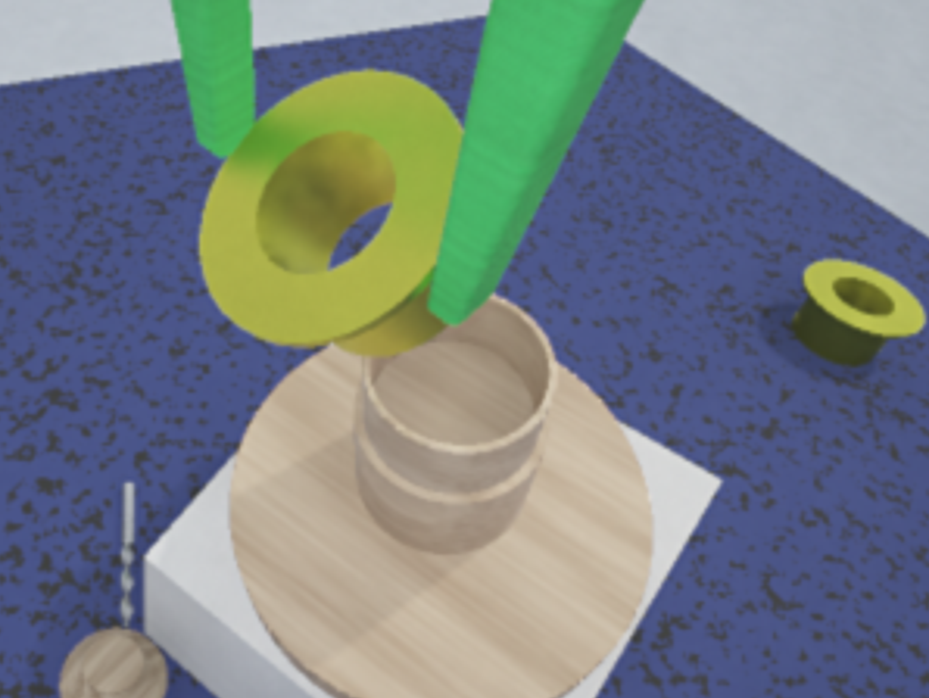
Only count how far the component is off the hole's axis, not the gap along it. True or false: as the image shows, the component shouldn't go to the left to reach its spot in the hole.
True

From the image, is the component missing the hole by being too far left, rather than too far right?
Yes

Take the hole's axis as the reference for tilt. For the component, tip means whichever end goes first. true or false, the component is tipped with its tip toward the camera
false

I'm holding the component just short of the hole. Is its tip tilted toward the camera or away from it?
Away from the camera.

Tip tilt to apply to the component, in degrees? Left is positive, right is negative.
+24°

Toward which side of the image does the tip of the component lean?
Right

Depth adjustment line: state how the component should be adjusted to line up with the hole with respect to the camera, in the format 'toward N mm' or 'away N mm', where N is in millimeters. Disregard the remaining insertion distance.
toward 3 mm

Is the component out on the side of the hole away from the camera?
Yes

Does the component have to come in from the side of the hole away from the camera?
Yes
